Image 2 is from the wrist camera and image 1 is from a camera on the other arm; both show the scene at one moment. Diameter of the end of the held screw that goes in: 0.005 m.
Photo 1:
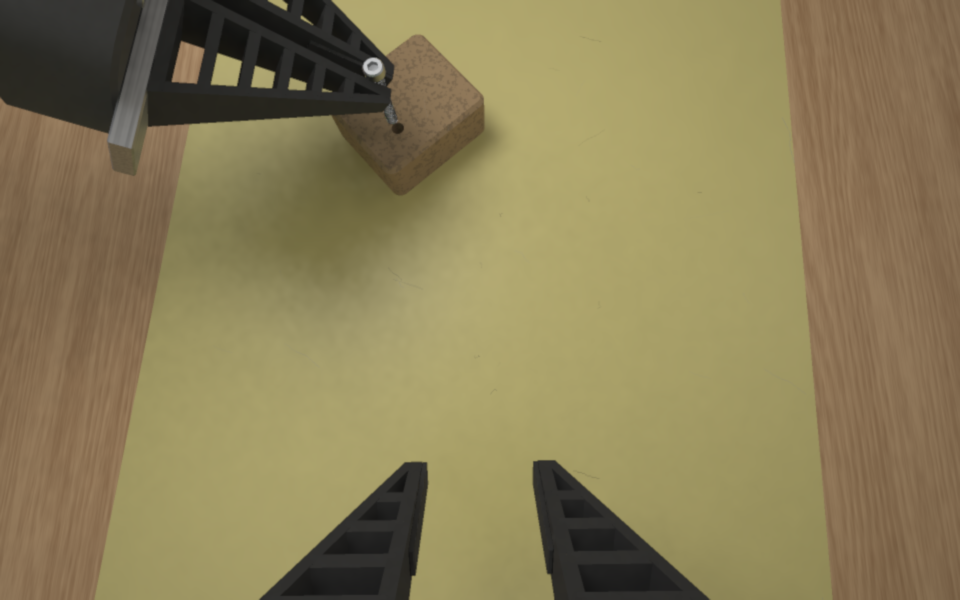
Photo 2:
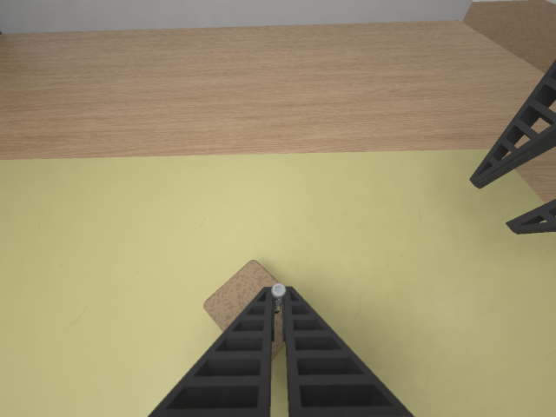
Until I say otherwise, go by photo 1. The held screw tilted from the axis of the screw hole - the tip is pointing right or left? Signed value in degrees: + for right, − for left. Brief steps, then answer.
Tip at [392, 119]
30 mm back along its center line: [376, 76]
If it were straight, that would be at [376, 73]
The difference has a component of 1.2 px left
At about 2.67 px/mm, that's 1.2 / 2.67 = 0.4 mm
Its rear end leans asin(0.4 / 30) = 1° that way, so its tip points right
Answer: 1
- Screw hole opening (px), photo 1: [397, 128]
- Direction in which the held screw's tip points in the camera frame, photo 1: [0.03, 0.19, 0.98]
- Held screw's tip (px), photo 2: [277, 307]
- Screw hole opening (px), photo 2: [276, 309]
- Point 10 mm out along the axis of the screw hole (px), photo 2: [276, 305]
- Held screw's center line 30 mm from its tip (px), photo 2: [278, 292]
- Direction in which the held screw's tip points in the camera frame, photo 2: [-0.03, 0.60, 0.80]
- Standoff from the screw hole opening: 7.9 mm
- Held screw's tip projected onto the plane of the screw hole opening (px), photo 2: [277, 310]
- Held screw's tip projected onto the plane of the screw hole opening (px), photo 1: [395, 129]
